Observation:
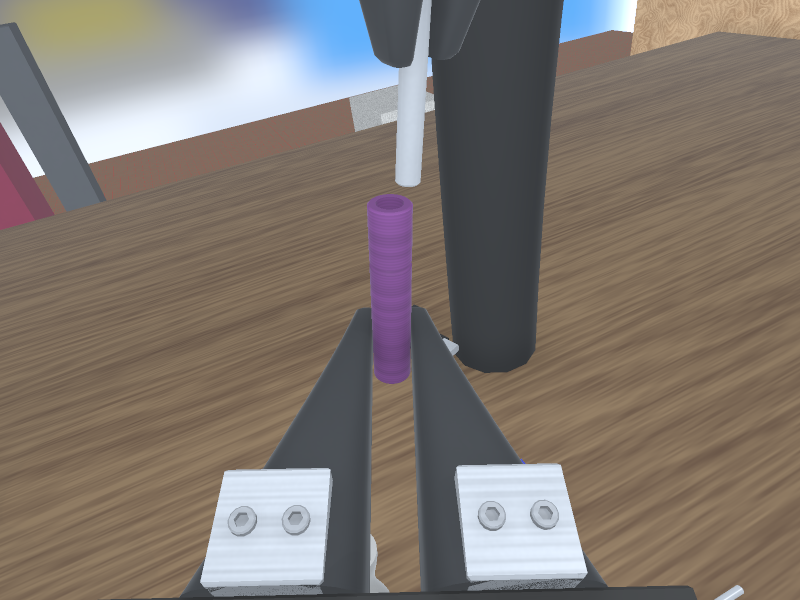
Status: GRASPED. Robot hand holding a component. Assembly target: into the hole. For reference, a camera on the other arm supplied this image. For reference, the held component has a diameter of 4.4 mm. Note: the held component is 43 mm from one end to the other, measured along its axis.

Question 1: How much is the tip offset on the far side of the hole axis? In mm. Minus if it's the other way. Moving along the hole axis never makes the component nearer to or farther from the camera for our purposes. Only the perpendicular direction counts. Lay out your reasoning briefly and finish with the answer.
Tip at (407, 183), hole at (389, 203)
Gap along the axis ≈ 8.5 mm
Pushed straight in, it lands at (407, 226)
Its miss has a component of 23.8 px towards the camera
Scale that way ≈ 2.39 px/mm
Offset = 23.8 / 2.39 = 10.0 mm
=> -10.0
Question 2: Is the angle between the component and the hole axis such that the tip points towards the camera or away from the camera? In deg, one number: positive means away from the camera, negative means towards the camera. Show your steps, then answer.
Tip at (407, 183)
10 mm back along its center line: (410, 124)
If it were straight, that would be at (408, 124)
The difference has a component of 0.9 px away from the camera
At about 1.95 px/mm, that's 0.9 / 1.95 = 0.5 mm
Its tail end leans asin(0.5 / 10) = 3° that way, so its tip points towards the camera
=> -3
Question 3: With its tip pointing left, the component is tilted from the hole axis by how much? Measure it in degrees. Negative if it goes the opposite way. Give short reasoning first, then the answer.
Tip at (407, 183)
10 mm back along its center line: (410, 124)
If it were straight, that would be at (408, 124)
The difference has a component of 2.3 px right
At about 6.18 px/mm, that's 2.3 / 6.18 = 0.4 mm
Its tail end leans asin(0.4 / 10) = 2° that way, so its tip points left
=> +2
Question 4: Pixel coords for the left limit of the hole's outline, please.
(375, 203)
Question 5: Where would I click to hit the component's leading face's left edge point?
(395, 182)
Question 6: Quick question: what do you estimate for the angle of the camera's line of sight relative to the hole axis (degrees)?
64
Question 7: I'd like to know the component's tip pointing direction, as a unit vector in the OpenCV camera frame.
[-0.04, 0.83, 0.55]
